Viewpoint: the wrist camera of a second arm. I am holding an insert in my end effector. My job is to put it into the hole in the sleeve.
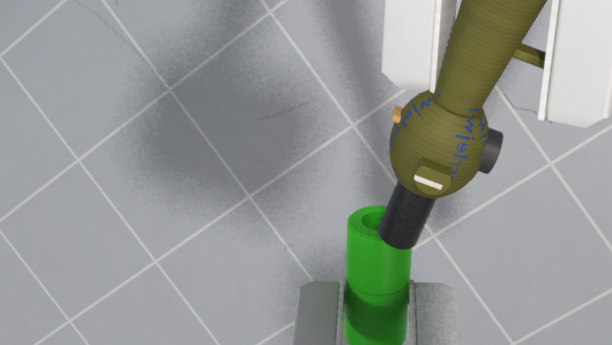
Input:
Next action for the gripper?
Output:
Swing the insert's rear end 17° to the left and 7° further from the camera, pivoting on its tip. Move the insert 2.7 mm to the left and 22.6 mm further from the camera. Then push it straight in.
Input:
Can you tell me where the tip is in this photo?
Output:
x=396, y=235
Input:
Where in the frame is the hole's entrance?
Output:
x=380, y=220
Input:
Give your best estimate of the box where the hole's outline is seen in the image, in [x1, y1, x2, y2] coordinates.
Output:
[361, 211, 399, 230]
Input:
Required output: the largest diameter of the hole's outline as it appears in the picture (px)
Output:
38
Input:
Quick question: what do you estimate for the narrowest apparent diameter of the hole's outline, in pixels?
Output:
19
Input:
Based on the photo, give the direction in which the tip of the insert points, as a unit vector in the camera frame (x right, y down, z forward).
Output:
[-0.33, 0.85, 0.42]
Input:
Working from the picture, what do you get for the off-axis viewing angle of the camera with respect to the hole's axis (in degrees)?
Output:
60
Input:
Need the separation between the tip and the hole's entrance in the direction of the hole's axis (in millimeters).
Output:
10.9
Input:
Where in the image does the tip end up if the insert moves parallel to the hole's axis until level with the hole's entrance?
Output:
x=392, y=300
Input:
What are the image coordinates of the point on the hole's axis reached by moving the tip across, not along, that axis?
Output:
x=383, y=165
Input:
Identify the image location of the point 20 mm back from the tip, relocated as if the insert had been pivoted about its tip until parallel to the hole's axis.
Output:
x=404, y=104
